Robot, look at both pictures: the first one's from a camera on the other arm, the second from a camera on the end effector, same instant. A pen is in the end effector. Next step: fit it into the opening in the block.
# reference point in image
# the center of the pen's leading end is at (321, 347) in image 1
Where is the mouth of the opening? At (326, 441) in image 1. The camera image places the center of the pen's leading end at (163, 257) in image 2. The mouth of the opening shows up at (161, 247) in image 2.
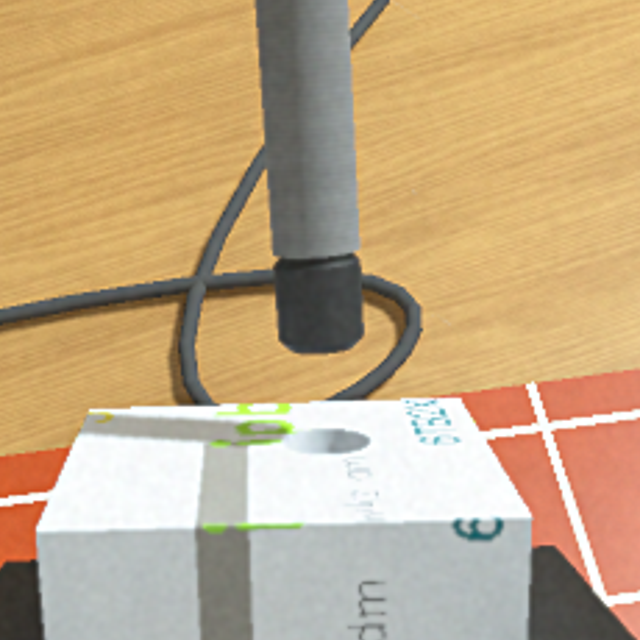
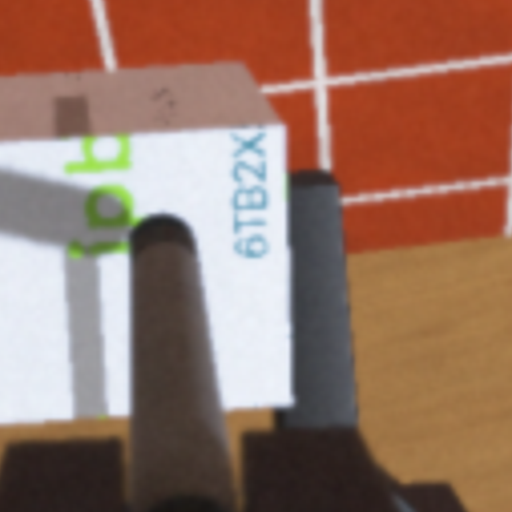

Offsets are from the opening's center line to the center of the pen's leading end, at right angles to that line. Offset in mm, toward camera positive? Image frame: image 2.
1.3 mm
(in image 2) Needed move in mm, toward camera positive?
-1.3 mm
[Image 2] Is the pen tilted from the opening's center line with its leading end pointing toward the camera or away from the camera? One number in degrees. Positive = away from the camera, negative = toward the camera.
2
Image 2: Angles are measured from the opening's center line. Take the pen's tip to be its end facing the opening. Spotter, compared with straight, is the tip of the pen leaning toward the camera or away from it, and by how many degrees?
Away from the camera, 2°
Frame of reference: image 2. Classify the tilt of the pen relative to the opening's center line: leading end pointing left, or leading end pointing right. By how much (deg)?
Right, 2 deg
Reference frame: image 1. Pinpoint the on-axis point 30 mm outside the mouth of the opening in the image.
(322, 109)
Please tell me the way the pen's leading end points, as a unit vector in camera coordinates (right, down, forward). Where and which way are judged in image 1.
[0.08, 0.96, 0.29]
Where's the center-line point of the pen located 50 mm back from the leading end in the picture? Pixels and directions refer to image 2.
(175, 409)
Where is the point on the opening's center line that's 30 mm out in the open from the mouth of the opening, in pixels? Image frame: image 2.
(181, 327)
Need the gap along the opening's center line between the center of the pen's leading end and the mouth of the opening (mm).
8.7 mm
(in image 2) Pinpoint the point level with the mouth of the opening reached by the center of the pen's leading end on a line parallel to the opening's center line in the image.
(158, 236)
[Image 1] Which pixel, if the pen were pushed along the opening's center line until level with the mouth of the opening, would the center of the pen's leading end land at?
(323, 437)
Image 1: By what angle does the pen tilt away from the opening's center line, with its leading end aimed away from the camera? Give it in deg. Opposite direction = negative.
-1
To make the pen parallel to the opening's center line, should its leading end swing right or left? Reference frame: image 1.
Left
